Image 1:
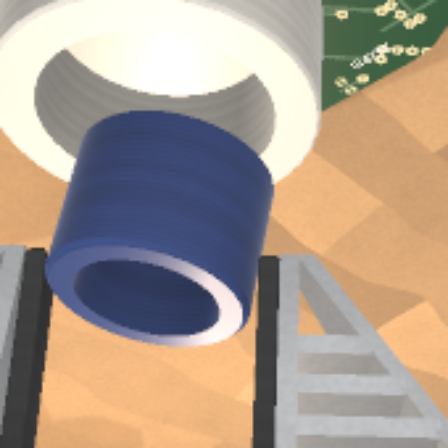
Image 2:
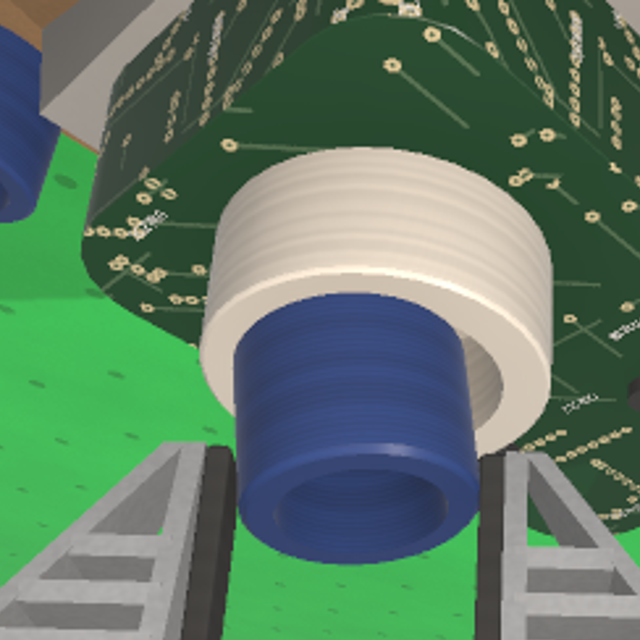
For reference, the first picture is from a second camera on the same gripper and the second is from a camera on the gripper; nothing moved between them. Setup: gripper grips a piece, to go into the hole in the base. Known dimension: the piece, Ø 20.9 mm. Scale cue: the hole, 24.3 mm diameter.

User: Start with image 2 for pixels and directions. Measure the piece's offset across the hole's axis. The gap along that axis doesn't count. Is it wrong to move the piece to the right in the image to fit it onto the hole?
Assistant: No
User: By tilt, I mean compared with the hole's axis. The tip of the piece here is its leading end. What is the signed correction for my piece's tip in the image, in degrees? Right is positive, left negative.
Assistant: 8°
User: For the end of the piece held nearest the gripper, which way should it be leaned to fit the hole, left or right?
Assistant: left
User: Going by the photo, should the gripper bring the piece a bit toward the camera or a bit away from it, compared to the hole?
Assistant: A bit away from the camera, 6 mm.
